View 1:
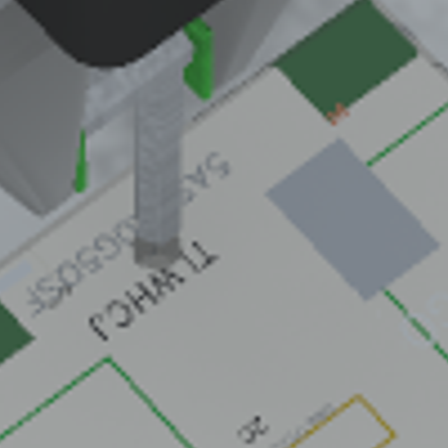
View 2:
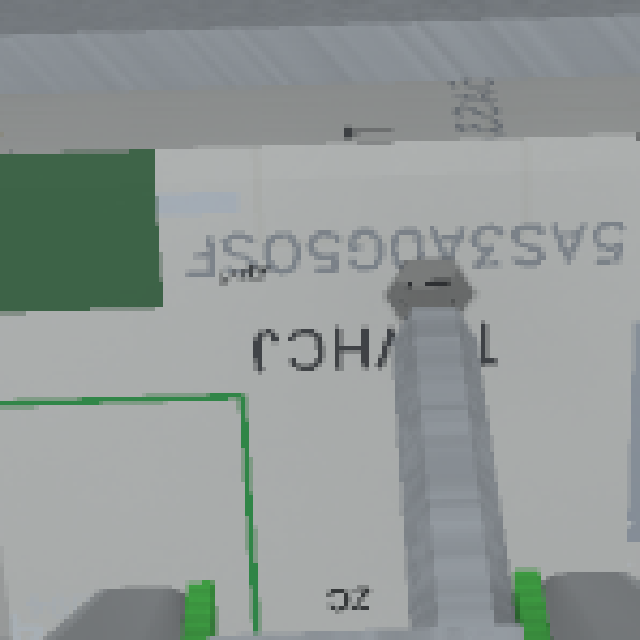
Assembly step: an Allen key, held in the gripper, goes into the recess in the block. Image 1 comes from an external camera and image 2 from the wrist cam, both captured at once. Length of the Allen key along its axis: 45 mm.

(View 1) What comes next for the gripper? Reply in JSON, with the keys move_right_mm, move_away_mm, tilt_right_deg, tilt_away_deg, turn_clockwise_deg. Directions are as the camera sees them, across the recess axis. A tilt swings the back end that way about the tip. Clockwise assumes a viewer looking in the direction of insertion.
{"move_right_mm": -0.1, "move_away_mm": 0.2, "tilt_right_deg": 0, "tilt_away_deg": 0, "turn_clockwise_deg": 0}
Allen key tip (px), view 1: [157, 224]
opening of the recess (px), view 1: [156, 247]
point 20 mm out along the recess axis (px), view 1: [157, 169]
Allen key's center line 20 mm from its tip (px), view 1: [158, 145]
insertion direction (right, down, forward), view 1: [0.00, 0.30, 0.95]
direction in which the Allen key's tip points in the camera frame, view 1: [0.00, 0.30, 0.95]
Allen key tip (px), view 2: [434, 337]
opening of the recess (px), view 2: [430, 296]
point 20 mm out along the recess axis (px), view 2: [443, 428]
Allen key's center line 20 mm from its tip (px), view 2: [448, 480]
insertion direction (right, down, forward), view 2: [-0.02, -0.45, 0.89]
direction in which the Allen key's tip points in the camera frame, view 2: [-0.02, -0.45, 0.89]
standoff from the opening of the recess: 6.3 mm
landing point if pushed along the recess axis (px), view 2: [430, 299]
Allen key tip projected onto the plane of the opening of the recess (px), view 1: [157, 248]
